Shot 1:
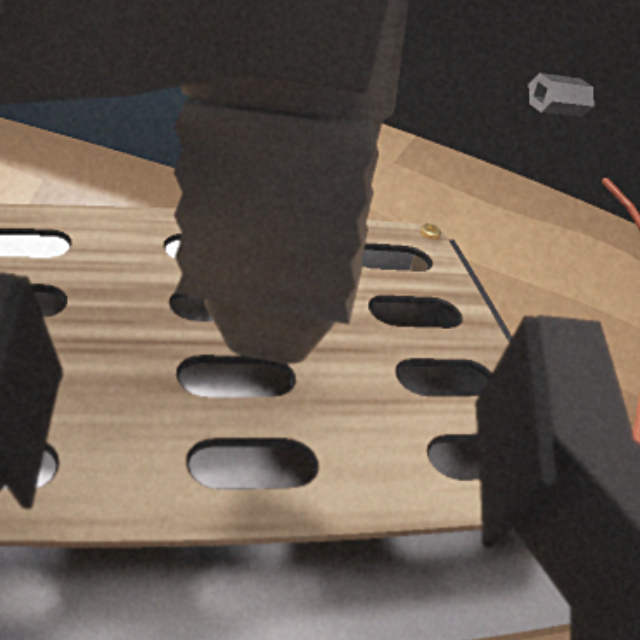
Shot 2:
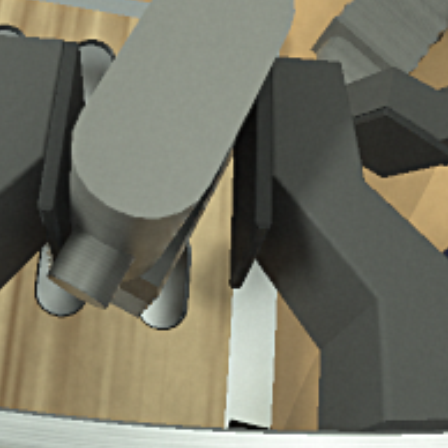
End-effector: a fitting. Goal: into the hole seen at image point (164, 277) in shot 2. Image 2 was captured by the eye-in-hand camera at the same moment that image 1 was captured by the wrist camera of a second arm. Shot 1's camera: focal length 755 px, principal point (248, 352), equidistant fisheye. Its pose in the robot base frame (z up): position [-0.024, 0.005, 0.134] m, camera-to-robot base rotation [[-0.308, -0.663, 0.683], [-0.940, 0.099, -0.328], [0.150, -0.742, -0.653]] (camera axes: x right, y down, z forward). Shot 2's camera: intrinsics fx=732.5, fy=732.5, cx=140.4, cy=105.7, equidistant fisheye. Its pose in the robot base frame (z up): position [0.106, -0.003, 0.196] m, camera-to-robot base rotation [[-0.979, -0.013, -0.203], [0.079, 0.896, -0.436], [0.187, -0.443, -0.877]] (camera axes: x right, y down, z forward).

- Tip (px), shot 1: (267, 348)
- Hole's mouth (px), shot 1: (253, 462)
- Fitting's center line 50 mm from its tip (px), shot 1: (286, 101)
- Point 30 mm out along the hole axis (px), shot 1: (280, 350)
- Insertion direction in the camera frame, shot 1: [-0.15, 0.74, 0.65]
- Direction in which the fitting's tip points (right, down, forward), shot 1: [-0.05, 0.79, 0.61]
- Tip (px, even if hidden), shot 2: (123, 242)
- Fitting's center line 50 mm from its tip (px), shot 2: (147, 181)
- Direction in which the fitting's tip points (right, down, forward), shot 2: [-0.10, 0.37, 0.92]
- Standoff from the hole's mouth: 18.4 mm
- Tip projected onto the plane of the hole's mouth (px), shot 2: (111, 262)
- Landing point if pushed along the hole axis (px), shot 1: (252, 413)
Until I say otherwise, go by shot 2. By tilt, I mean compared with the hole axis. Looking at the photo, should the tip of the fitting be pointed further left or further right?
It should be pointed further left.
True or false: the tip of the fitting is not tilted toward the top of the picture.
False
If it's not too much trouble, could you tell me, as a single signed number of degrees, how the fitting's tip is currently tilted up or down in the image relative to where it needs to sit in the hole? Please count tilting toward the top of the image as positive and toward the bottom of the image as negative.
+5°
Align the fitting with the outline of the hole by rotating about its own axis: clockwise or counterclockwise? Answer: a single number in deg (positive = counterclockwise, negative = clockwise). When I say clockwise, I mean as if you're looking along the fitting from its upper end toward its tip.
22
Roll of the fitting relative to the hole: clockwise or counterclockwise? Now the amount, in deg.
Clockwise, 22°
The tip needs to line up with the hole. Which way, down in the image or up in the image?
Down
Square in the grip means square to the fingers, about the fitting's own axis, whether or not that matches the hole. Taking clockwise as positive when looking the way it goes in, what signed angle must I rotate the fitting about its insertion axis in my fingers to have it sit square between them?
-23°
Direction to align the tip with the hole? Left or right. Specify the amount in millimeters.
Right, 13.4 mm
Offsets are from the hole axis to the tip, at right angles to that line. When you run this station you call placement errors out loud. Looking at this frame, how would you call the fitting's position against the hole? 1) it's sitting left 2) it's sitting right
1
